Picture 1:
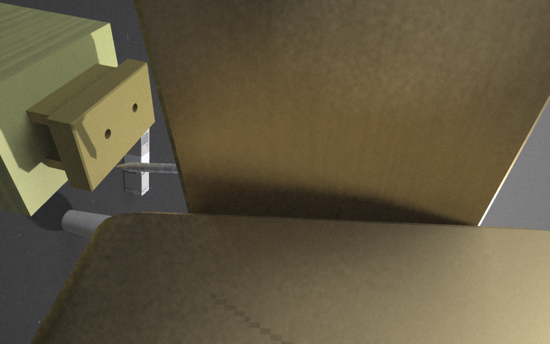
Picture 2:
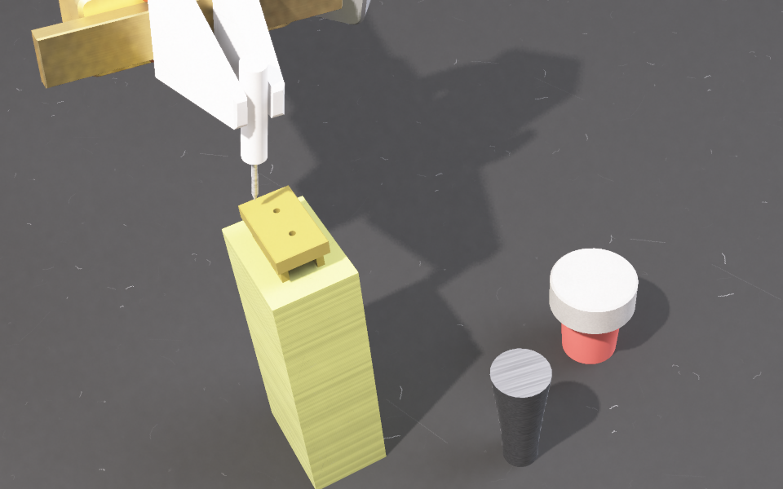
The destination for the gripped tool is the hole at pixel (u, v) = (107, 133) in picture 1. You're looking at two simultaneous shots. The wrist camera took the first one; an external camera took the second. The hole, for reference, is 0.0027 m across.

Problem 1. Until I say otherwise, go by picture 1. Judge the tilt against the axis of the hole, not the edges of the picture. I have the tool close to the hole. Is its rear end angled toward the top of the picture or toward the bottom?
Top
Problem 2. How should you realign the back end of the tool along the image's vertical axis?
Tilt it down
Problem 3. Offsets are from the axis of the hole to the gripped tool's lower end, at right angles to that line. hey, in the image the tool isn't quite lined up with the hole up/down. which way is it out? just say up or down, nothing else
down
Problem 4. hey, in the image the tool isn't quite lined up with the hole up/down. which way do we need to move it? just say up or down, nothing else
up
